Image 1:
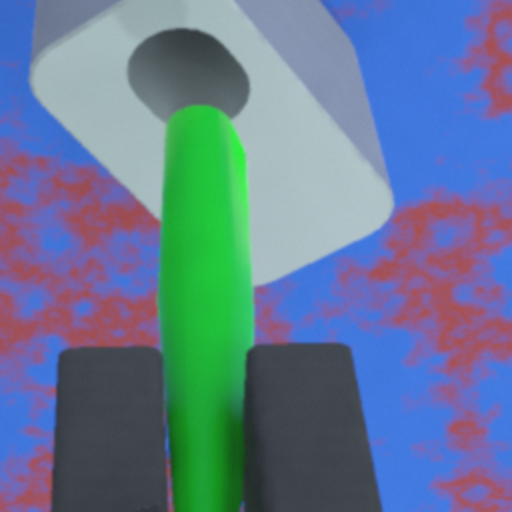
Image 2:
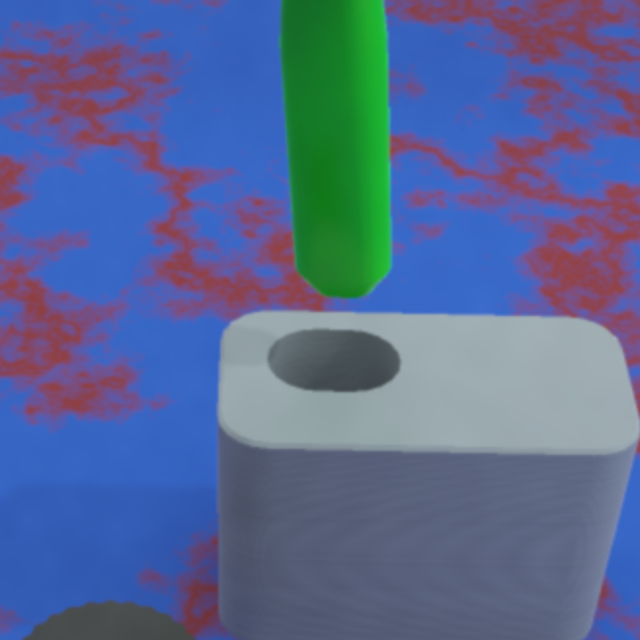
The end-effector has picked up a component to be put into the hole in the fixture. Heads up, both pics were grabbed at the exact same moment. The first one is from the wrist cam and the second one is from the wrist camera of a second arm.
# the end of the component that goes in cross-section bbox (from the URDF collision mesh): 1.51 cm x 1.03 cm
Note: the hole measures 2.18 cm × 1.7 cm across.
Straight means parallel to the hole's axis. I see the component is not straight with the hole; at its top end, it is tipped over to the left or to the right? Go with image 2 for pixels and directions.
It is tipped to the left.

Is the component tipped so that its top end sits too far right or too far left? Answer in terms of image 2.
left

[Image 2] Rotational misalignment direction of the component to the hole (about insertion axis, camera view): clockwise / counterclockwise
clockwise

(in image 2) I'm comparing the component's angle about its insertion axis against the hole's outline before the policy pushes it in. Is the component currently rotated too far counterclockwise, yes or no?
No.

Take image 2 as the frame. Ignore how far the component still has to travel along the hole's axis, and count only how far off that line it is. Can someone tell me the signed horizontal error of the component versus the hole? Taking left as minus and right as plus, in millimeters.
+0.9 mm

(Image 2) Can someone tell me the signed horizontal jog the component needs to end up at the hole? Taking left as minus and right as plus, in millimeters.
-0.9 mm

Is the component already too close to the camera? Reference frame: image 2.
No

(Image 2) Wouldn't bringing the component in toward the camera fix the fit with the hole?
Yes

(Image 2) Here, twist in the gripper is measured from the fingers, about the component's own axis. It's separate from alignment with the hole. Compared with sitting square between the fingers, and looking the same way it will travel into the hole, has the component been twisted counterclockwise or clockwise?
counterclockwise
